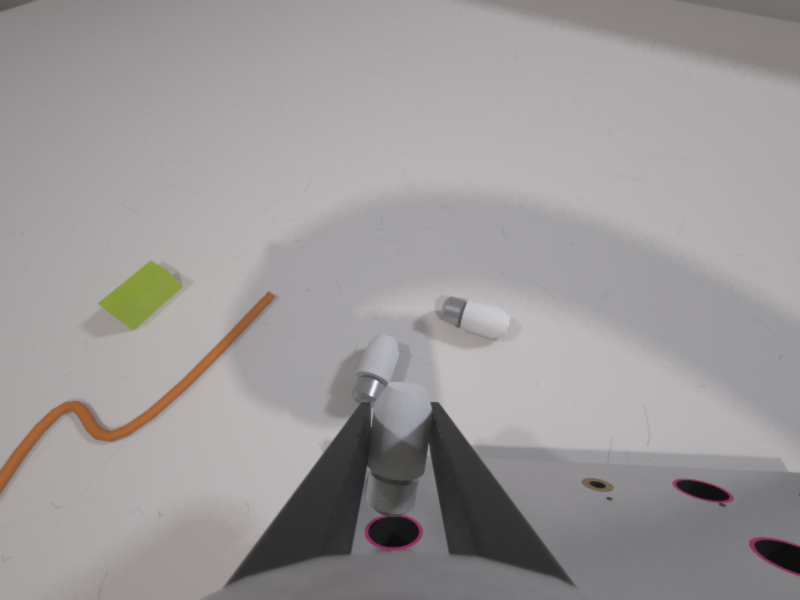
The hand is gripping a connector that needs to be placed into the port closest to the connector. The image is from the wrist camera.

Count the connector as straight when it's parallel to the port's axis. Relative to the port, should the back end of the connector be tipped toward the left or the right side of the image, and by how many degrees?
Toward the left side, 8 degrees
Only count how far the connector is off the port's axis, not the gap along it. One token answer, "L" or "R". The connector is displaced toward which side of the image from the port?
L
